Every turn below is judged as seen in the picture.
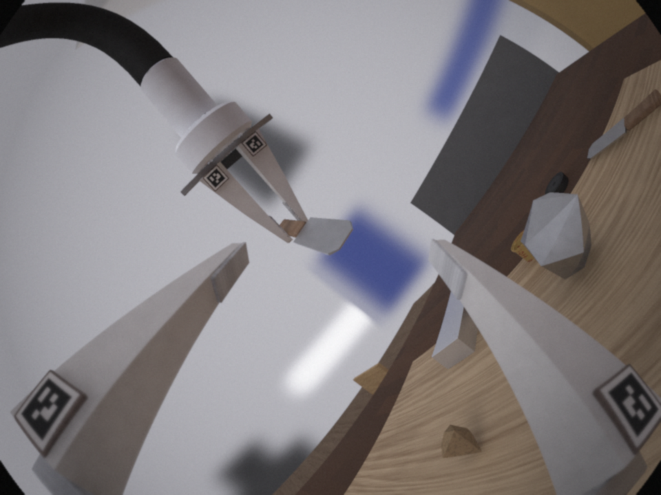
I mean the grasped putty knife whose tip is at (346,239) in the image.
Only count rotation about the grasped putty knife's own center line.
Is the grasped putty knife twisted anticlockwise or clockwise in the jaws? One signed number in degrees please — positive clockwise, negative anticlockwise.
-9.0
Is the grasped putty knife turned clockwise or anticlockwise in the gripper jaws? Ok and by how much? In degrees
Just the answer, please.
anticlockwise, 9.0°
